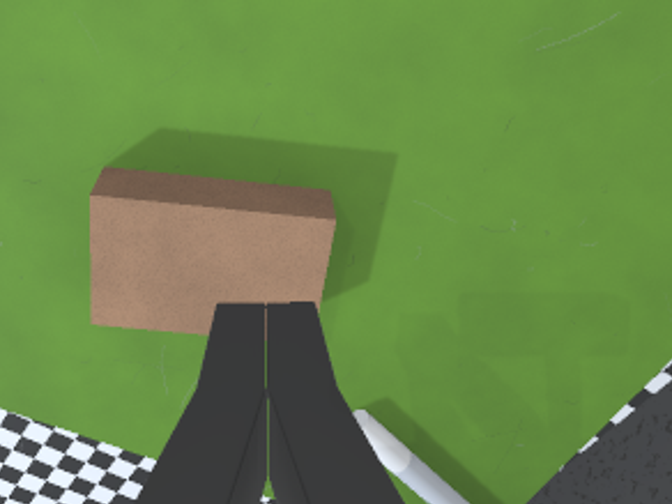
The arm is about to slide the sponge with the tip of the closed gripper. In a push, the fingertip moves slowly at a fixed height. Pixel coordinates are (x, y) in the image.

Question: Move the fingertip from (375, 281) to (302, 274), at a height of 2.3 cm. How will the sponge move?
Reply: It slides along with almost no turn.
